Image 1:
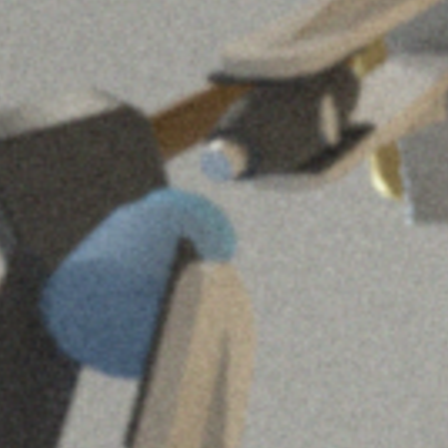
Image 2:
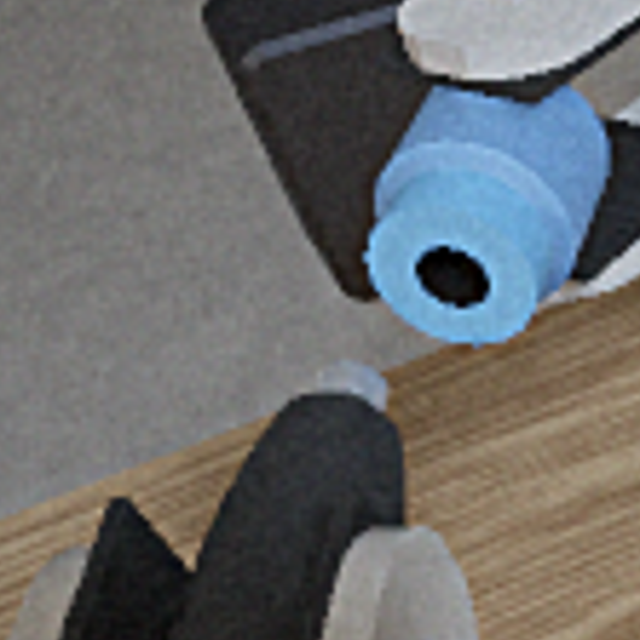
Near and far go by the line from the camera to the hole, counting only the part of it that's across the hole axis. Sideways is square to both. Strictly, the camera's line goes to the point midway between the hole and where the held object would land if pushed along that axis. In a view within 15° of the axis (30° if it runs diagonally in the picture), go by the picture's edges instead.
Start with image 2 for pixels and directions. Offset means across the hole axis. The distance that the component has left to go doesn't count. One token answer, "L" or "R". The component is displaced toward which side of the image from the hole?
L

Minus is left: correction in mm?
3.0 mm

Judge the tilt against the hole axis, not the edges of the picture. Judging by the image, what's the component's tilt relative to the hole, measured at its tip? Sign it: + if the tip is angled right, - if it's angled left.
-9°

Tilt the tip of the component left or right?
Right

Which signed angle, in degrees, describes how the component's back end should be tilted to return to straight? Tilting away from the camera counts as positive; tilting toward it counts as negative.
-7°

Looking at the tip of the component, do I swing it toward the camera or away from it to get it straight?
Away

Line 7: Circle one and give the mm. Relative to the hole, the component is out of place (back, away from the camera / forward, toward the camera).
Back, away from the camera, 4.2 mm

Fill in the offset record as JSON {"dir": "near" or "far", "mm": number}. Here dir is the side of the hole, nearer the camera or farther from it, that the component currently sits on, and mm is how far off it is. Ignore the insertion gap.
{"dir": "far", "mm": 4.2}

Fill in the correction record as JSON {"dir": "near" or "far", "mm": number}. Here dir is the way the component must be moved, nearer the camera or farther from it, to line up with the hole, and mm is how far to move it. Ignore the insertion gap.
{"dir": "near", "mm": 4.2}
